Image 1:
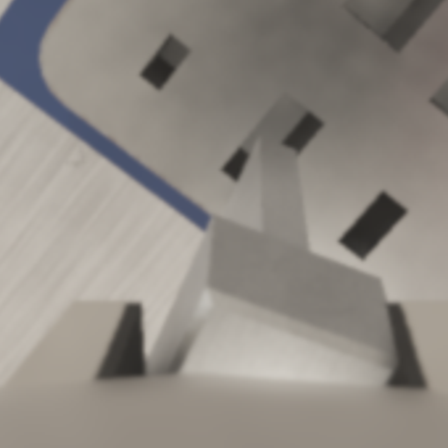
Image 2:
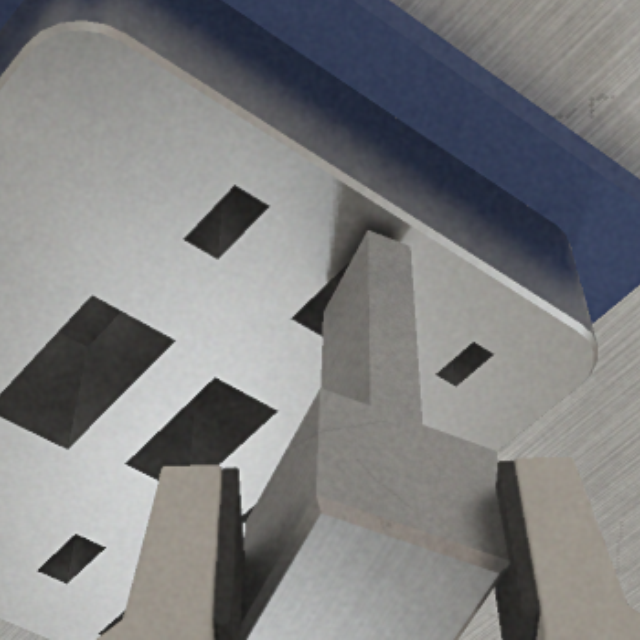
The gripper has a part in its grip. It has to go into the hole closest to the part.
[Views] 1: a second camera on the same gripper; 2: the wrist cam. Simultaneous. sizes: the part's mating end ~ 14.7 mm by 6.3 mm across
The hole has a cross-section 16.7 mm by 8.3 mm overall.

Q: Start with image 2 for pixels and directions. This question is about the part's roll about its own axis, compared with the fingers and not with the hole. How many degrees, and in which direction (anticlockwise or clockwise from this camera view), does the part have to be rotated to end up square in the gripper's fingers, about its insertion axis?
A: 24°, anticlockwise
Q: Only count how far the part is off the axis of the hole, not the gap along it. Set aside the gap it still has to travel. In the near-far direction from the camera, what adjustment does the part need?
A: Move it farther from the camera.
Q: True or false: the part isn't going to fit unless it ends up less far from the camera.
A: False
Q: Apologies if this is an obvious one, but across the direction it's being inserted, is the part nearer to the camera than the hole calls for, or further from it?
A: nearer
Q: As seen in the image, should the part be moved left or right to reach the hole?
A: Left
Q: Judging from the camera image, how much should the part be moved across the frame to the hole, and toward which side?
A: 2.3 mm toward the left
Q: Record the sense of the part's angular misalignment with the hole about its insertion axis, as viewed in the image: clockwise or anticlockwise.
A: anticlockwise
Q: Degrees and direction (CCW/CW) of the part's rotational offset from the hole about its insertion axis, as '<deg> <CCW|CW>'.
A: 15 CCW
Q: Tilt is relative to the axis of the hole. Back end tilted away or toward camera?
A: toward
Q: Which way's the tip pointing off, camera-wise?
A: Away from the camera.
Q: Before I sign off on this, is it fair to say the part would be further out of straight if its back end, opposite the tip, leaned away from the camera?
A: No
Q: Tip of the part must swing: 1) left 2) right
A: 1
